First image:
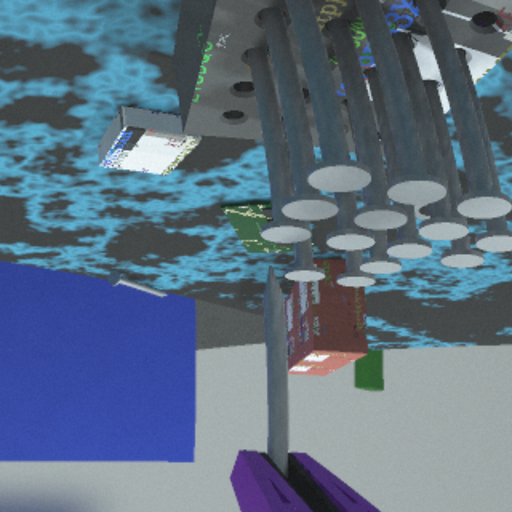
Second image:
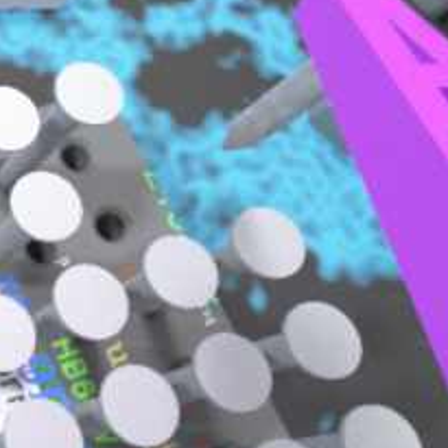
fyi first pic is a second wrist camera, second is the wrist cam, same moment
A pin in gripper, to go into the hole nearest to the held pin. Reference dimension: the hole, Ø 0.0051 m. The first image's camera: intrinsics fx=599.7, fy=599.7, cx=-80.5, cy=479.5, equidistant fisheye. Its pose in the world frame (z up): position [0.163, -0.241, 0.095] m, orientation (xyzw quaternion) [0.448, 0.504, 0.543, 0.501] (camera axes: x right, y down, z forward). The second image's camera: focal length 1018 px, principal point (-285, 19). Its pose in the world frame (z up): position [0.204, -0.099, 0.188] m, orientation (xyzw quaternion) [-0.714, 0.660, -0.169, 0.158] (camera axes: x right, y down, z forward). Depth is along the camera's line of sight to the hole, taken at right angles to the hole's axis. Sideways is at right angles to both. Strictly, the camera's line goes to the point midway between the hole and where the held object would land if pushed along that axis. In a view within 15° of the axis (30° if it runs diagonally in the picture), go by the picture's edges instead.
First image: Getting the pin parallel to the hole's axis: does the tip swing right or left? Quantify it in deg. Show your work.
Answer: Tip at (270, 266)
30 mm back along its center line: (278, 423)
If it were straight, that would be at (273, 423)
The difference has a component of 4.3 px right
At about 5.07 px/mm, that's 4.3 / 5.07 = 0.8 mm
Its rear end leans asin(0.8 / 30) = 2° that way, so its tip points left
Answer: Right, 2°
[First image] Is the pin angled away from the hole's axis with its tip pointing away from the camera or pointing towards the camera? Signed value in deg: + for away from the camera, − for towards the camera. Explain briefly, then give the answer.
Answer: If it were straight, the pin would be seen about 74° from end-on
It's seen about 76° from end-on
Its rear end leans 76 - 74 = 2° away from the camera, so its tip points towards the camera
Answer: -2
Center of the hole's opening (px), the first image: (245, 89)
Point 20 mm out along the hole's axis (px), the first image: (258, 173)
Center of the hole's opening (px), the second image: (112, 225)
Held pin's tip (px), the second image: (223, 149)
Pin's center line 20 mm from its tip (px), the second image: (301, 90)
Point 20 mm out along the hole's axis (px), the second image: (163, 189)
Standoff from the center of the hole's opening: 39.4 mm
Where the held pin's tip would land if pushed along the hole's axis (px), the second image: (110, 228)
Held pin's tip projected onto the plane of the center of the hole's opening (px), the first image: (248, 89)
